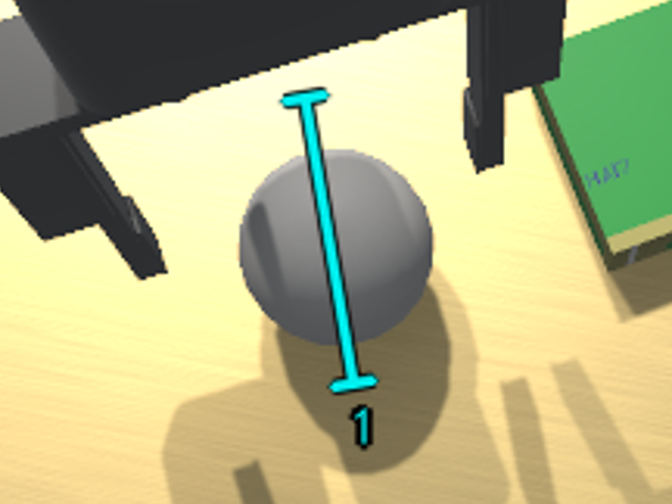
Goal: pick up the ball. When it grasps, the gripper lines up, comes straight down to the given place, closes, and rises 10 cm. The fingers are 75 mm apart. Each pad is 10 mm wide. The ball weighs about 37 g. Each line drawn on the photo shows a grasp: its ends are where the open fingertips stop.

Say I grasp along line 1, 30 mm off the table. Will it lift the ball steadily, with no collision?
Yes
